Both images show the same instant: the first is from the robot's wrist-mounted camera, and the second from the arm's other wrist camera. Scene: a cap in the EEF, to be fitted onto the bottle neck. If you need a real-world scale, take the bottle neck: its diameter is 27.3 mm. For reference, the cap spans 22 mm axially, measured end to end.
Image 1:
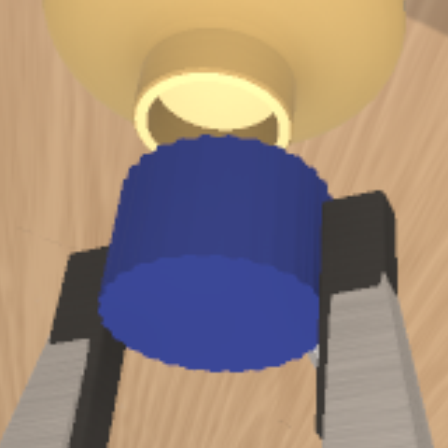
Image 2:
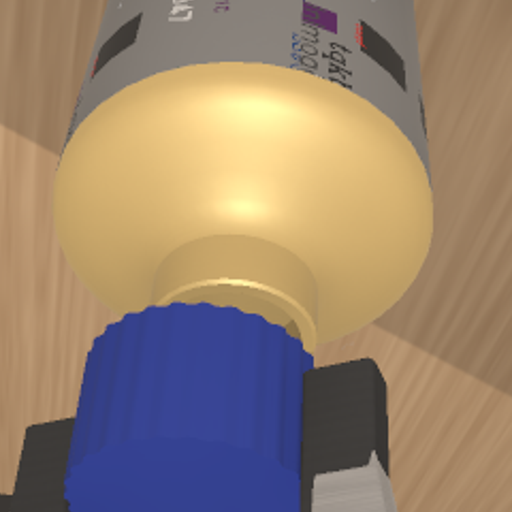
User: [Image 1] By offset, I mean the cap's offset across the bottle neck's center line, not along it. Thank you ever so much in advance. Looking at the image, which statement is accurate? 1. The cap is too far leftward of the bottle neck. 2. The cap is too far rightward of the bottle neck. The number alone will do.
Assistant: 2
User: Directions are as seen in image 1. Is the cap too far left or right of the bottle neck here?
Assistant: right
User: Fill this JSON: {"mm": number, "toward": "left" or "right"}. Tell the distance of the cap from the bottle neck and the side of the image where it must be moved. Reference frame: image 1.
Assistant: {"mm": 4.1, "toward": "left"}
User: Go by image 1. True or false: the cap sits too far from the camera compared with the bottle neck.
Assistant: True
